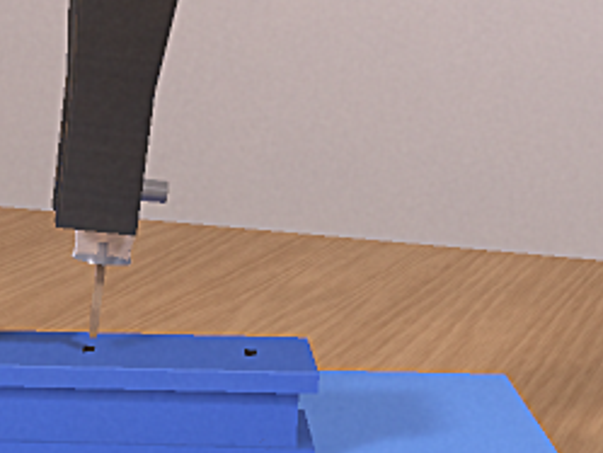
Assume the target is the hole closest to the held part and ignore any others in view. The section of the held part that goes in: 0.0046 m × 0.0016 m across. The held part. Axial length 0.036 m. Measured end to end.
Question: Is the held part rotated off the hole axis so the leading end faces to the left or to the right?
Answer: Left
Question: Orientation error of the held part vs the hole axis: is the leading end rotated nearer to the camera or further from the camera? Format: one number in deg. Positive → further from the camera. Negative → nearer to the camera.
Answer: -2
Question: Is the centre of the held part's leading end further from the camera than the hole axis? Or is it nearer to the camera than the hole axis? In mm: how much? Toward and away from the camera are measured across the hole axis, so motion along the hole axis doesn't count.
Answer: Nearer, 1.3 mm
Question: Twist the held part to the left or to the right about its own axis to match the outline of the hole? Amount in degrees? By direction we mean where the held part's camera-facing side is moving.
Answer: Hard to tell from this view: somewhere between 36° left and 13° right. A closer look or another angle would help.
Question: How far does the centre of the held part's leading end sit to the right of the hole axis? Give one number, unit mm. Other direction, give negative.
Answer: +0.7
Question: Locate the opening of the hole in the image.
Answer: (88, 348)
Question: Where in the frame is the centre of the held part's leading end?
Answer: (92, 336)
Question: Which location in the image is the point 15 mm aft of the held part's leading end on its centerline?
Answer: (101, 260)
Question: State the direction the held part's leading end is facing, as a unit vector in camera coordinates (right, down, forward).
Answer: [-0.11, 0.95, 0.28]
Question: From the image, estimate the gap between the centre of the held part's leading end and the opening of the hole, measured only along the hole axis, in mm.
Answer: 2.8 mm
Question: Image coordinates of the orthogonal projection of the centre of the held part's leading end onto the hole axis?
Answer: (89, 334)
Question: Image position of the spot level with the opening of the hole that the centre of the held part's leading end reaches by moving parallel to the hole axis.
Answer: (92, 350)
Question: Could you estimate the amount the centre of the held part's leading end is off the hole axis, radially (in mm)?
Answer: 1.5 mm
